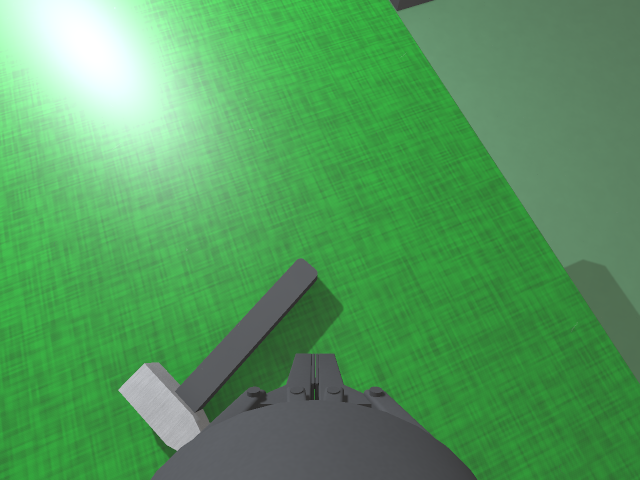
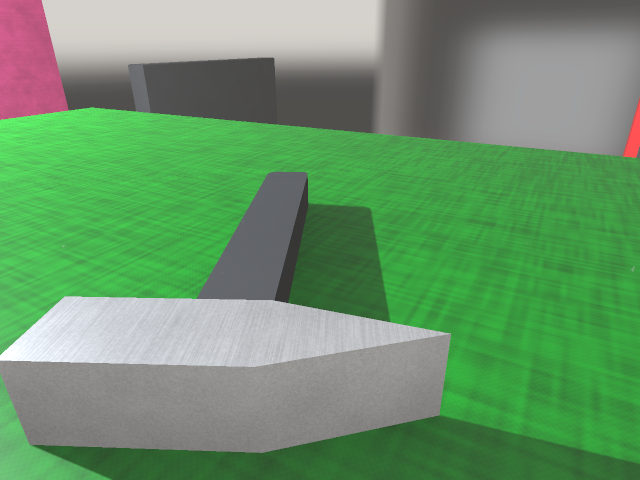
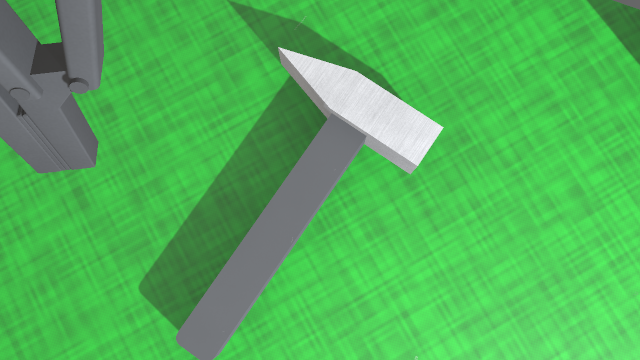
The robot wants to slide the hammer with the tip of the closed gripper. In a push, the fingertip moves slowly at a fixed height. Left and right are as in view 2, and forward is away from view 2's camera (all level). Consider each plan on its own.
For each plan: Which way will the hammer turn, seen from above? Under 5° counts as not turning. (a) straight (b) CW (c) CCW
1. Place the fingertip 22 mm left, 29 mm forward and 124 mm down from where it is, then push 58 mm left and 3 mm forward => c
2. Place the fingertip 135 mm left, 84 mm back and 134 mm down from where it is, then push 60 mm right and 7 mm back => a
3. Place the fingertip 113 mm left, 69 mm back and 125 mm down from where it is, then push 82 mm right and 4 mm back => b
